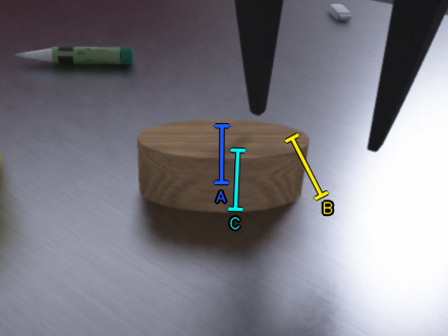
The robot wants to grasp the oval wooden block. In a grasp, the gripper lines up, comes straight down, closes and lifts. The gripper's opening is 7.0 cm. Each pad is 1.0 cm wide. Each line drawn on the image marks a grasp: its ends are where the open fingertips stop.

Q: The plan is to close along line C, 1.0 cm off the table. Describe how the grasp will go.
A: It's held firmly, and lifts cleanly.
